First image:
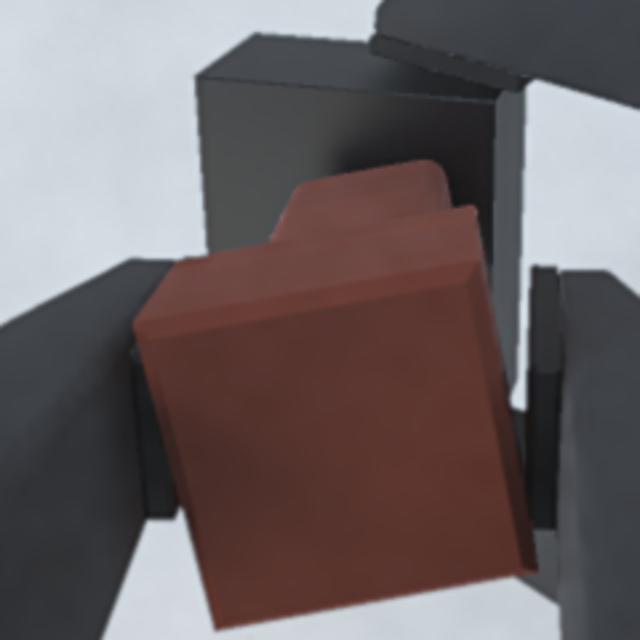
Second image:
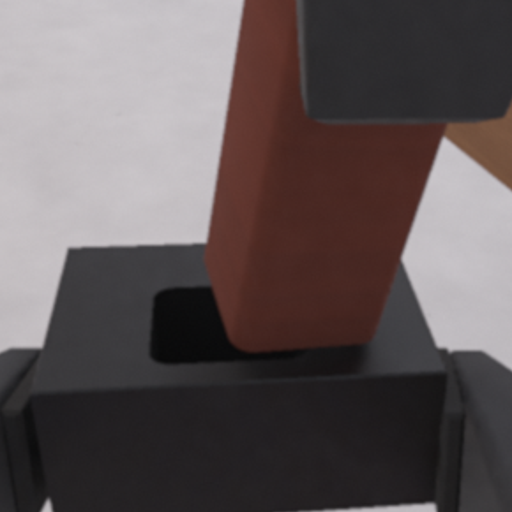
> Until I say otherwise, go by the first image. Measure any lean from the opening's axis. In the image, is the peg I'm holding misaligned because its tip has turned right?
No
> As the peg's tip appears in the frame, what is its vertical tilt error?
Tip tilted down
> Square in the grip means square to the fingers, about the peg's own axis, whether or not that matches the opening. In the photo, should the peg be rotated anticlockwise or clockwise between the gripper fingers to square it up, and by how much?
It should be rotated 12° clockwise between the fingers.
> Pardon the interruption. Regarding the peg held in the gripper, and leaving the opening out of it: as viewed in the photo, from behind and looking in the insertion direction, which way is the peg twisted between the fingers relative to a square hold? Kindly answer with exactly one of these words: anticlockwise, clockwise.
anticlockwise
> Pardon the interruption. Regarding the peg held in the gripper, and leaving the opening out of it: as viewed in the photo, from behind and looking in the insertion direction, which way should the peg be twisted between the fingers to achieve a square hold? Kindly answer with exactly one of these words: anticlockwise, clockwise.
clockwise
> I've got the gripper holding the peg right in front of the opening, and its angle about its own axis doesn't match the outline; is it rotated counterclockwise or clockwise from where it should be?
It's rotated 12° counterclockwise from where it should be.
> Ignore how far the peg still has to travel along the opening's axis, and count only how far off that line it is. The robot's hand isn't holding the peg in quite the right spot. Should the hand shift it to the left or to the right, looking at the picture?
It should shift it to the left.
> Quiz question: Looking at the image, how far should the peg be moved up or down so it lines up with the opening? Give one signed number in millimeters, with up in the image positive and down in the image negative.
-6.2 mm
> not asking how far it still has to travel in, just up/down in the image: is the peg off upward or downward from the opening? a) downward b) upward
b
